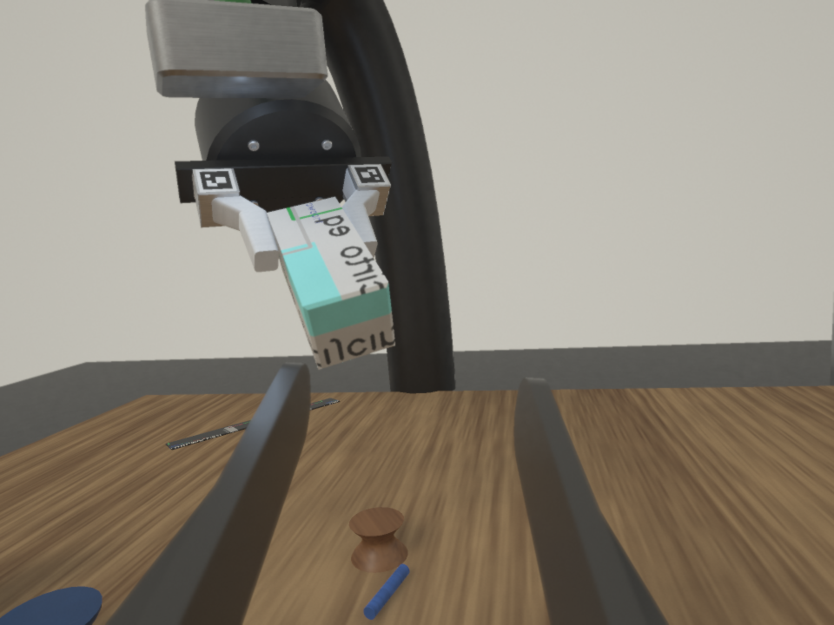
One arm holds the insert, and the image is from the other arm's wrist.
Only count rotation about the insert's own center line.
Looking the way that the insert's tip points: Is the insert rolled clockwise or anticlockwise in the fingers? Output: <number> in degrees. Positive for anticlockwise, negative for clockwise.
-12

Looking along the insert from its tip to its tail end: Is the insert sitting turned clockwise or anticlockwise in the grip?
anticlockwise
